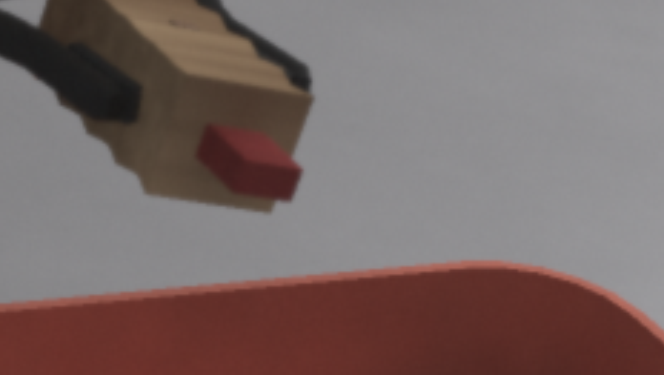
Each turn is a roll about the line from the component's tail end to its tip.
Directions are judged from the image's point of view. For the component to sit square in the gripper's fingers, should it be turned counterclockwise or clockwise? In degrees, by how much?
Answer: 12° counterclockwise
